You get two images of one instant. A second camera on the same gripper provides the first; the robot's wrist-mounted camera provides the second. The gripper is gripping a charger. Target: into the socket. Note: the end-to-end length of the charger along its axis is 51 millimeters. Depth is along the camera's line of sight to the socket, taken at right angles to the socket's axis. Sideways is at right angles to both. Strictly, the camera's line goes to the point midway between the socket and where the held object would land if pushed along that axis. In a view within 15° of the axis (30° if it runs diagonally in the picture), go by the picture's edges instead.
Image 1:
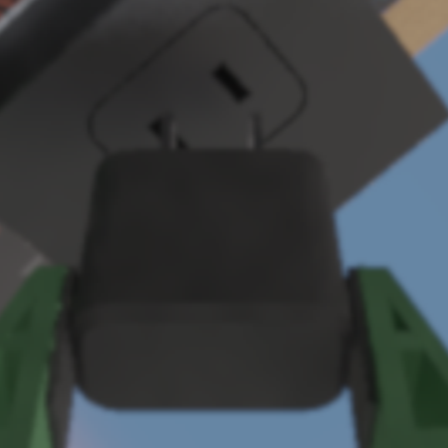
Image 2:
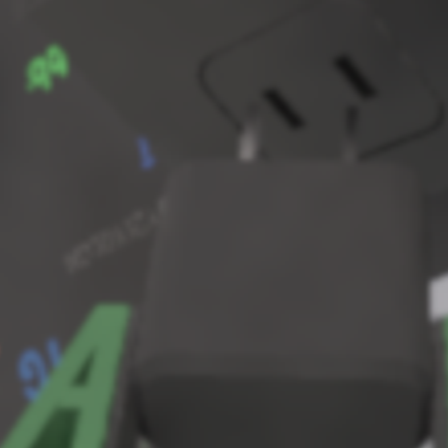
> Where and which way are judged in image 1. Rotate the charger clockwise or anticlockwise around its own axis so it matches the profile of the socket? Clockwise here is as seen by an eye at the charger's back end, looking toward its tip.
anticlockwise

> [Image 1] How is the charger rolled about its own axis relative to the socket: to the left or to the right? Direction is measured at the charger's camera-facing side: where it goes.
right

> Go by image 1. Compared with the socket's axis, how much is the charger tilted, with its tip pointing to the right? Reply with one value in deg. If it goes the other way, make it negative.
+15

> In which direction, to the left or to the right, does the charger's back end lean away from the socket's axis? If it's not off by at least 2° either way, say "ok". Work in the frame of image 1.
left

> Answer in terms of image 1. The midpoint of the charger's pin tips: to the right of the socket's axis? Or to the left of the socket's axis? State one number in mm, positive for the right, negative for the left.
0.0
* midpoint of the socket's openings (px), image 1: [199, 110]
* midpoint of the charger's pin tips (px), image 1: [211, 129]
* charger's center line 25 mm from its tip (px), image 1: [211, 227]
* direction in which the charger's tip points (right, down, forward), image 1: [0.00, -0.68, 0.73]
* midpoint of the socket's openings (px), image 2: [318, 93]
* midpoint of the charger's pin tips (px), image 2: [302, 121]
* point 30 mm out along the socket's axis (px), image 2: [246, 248]
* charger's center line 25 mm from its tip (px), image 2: [293, 248]
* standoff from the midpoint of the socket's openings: 6.5 mm
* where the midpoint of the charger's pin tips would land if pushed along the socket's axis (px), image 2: [317, 91]
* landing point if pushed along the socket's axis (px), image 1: [201, 111]

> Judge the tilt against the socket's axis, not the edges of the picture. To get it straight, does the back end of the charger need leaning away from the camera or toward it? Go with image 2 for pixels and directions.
Away from the camera

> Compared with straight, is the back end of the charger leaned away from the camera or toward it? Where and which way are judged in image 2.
Toward the camera
